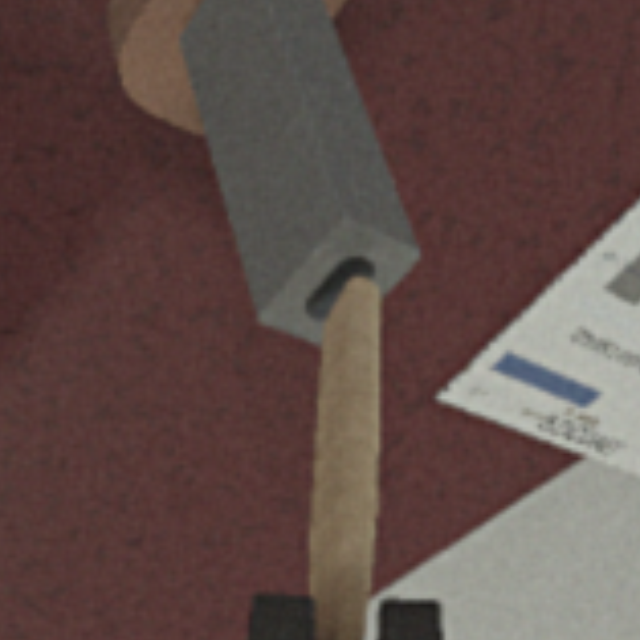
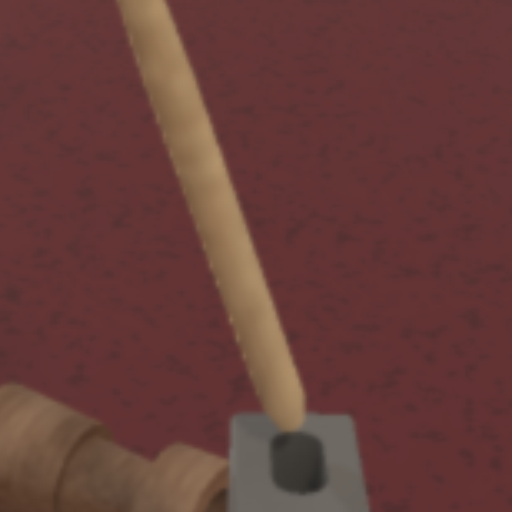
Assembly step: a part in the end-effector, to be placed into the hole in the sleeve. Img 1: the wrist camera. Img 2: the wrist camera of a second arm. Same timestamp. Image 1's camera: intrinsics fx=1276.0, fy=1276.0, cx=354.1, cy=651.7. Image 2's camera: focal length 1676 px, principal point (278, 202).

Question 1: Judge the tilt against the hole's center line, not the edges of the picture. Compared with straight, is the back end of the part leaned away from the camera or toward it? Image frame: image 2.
Toward the camera
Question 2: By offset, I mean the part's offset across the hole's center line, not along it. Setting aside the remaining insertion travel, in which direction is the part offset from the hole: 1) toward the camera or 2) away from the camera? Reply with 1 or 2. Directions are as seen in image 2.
2
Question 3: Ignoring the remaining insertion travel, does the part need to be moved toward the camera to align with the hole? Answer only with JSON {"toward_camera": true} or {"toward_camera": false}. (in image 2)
{"toward_camera": true}
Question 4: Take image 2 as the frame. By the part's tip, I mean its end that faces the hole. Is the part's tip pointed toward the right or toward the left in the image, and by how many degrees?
Toward the right, 19.3°
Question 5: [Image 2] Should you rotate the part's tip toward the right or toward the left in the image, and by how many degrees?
Toward the left, 19.3°
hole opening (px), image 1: (339, 289)
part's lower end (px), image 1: (352, 295)
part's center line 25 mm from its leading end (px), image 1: (347, 411)
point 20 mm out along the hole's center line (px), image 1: (375, 397)
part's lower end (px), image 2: (287, 416)
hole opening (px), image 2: (298, 462)
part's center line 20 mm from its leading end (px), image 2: (236, 270)
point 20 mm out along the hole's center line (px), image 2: (308, 309)
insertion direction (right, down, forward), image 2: [-0.05, 0.90, 0.44]
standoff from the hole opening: 4.4 mm
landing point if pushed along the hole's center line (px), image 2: (285, 448)
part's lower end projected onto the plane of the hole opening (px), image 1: (344, 272)
